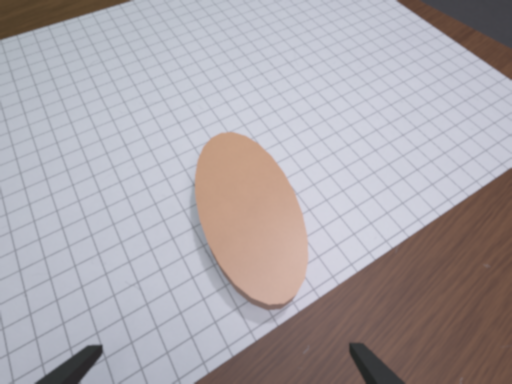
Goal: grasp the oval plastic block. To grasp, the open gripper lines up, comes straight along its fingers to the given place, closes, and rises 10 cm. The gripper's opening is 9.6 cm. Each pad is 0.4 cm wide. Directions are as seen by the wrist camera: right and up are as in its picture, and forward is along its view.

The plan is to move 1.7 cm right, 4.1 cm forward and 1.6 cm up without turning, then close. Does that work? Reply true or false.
false

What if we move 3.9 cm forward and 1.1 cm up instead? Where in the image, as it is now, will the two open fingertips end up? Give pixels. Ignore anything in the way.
(140, 288) and (326, 287)

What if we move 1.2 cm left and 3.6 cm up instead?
(72, 255) and (319, 254)

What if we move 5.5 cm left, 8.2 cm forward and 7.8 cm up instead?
(82, 166) and (228, 166)

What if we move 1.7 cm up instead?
(102, 304) and (348, 303)

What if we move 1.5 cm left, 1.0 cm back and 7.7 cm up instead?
(46, 147) and (316, 147)

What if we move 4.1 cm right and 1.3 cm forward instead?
(213, 333) and (434, 331)
